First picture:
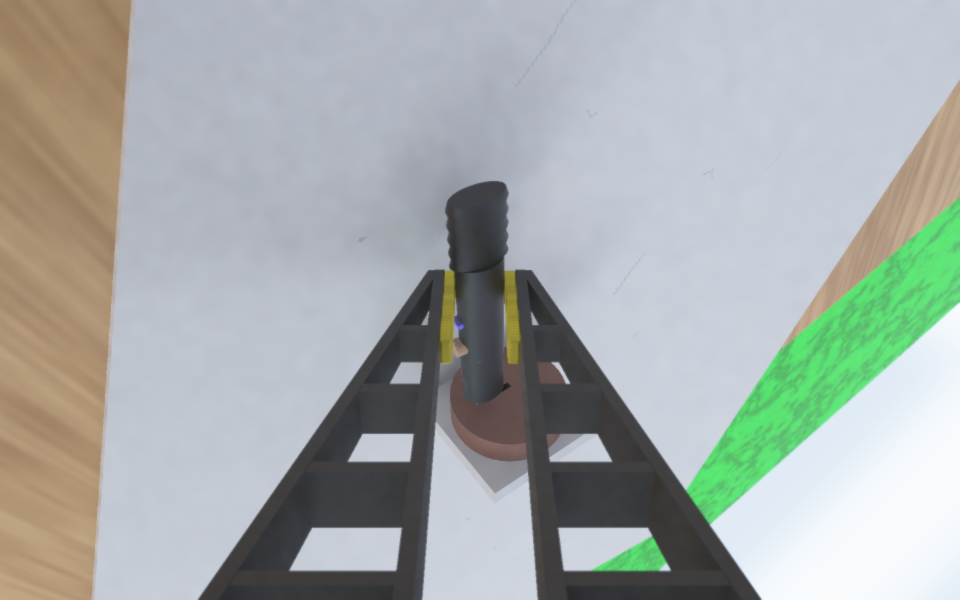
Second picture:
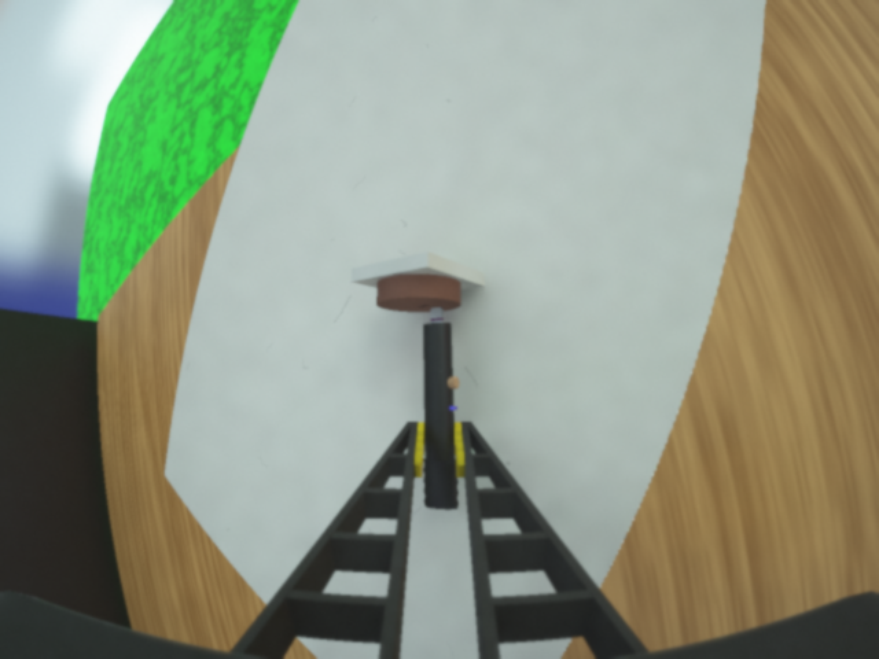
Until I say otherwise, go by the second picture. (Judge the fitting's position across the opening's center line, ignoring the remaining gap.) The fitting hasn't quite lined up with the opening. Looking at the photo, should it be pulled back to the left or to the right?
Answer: It should be pulled back to the left.

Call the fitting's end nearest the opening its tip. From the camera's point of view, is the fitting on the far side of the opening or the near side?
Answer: The near side

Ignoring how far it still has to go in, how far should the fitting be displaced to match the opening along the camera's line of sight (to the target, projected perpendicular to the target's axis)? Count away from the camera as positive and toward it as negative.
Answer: +5 mm
